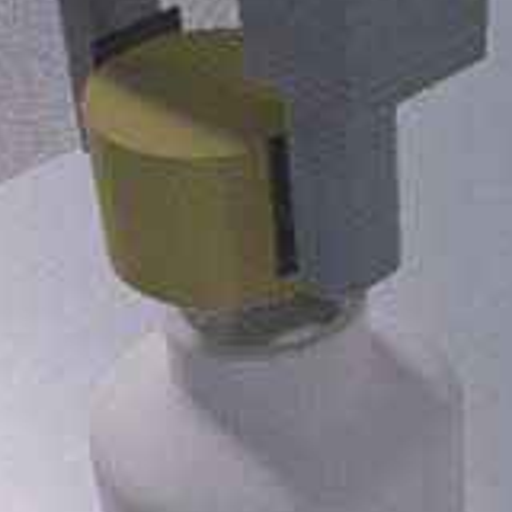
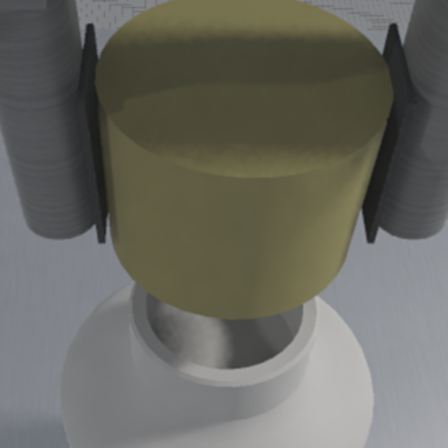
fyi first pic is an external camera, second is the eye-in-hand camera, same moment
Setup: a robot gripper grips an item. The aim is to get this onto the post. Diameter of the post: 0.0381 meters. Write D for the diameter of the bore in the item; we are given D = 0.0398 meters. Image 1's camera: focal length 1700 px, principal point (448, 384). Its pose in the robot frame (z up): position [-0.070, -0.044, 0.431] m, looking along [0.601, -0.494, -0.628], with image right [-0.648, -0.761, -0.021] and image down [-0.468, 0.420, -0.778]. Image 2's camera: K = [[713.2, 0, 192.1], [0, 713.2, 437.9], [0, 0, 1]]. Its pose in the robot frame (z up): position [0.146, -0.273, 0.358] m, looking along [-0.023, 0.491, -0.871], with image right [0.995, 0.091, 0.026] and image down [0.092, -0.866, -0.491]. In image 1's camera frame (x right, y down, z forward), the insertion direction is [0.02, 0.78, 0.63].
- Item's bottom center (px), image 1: (232, 237)
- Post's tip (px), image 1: (263, 294)
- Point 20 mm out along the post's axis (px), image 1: (253, 202)
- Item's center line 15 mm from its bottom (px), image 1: (223, 164)
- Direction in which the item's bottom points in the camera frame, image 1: [0.02, 0.78, 0.63]
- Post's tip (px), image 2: (224, 304)
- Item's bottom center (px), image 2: (230, 226)
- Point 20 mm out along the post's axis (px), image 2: (232, 229)
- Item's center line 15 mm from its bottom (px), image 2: (236, 158)
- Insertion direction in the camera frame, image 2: [-0.03, 0.49, 0.87]
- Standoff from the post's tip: 15.4 mm
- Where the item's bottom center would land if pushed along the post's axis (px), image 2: (224, 283)
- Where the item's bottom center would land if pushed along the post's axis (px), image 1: (240, 307)
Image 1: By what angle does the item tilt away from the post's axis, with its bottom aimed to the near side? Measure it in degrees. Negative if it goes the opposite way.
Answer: 0
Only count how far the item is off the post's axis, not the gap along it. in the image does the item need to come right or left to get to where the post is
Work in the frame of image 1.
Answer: right
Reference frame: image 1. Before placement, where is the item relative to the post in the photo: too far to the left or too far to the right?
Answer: It's too far to the left.
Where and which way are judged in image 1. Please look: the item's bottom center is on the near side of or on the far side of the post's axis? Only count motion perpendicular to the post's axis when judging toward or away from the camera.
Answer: Near side
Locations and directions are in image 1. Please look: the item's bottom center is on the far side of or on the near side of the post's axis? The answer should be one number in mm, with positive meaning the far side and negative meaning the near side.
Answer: -3.2
